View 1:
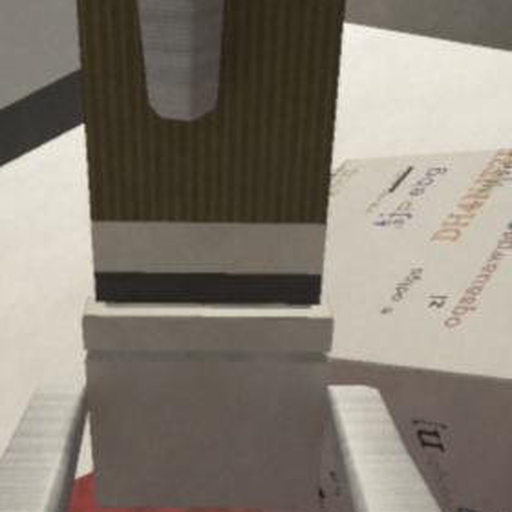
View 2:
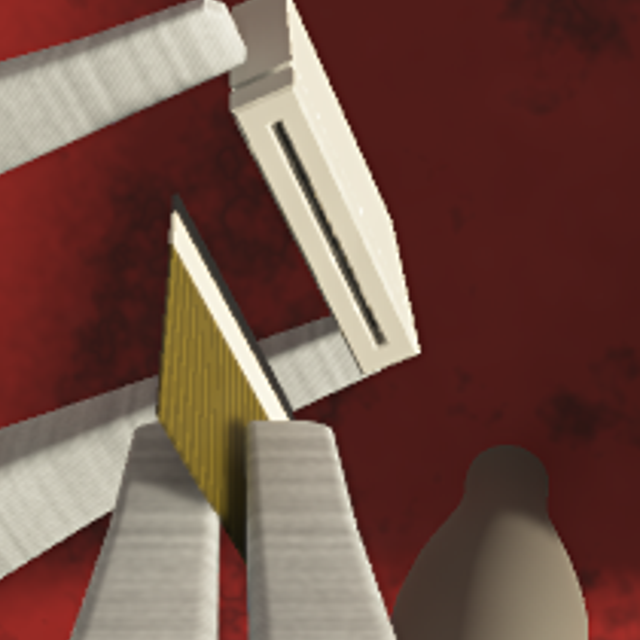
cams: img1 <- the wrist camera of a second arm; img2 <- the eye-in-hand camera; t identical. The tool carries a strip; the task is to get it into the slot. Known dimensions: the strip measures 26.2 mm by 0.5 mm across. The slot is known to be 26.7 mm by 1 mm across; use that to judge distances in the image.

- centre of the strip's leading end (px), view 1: (208, 303)
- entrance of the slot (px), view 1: (208, 305)
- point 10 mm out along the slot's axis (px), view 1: (208, 234)
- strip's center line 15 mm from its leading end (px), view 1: (209, 178)
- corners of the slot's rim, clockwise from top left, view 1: (107, 303), (308, 305), (309, 308), (106, 306)
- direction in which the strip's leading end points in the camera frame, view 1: [-0.02, 0.87, 0.49]
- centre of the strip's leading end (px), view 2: (235, 306)
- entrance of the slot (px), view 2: (330, 240)
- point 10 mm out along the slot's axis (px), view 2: (337, 289)
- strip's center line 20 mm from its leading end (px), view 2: (236, 424)
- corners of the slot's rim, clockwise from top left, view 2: (270, 128), (280, 124), (384, 342), (376, 346)
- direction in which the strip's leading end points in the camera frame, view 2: [-0.01, -0.53, 0.85]
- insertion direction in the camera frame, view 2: [-0.01, -0.53, 0.85]
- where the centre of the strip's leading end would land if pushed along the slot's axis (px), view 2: (235, 279)
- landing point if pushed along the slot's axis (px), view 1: (207, 344)

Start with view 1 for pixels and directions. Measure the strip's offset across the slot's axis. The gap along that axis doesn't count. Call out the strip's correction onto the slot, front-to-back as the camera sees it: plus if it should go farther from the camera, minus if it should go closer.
+10.3 mm

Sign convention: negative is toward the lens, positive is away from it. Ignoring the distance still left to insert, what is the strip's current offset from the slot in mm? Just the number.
-10.3

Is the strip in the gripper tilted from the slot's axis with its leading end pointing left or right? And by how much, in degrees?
0°

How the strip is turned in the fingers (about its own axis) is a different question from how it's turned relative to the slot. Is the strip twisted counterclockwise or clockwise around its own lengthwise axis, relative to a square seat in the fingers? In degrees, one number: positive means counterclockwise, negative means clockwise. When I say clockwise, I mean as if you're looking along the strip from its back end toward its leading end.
25
